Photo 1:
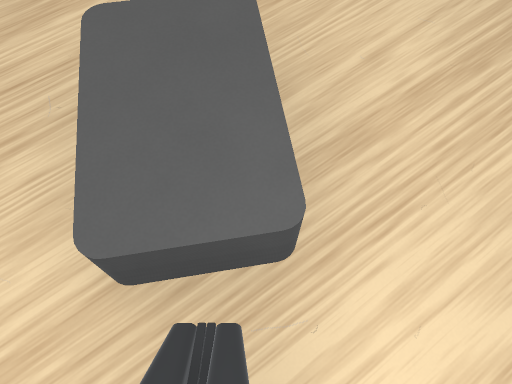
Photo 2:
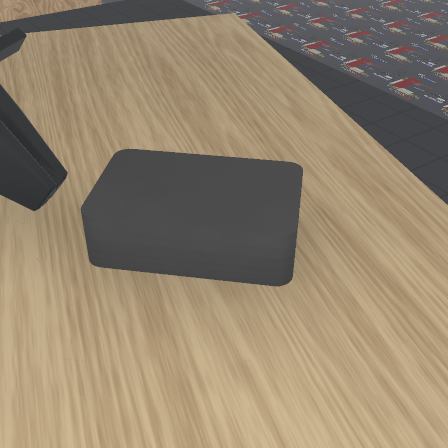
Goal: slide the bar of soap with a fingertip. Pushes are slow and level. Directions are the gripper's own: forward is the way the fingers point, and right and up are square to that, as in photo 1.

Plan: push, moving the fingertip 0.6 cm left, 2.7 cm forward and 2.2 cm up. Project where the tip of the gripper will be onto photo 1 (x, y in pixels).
(194, 205)

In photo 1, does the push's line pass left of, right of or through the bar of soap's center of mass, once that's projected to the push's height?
Through it

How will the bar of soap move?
It slides along with almost no turn.
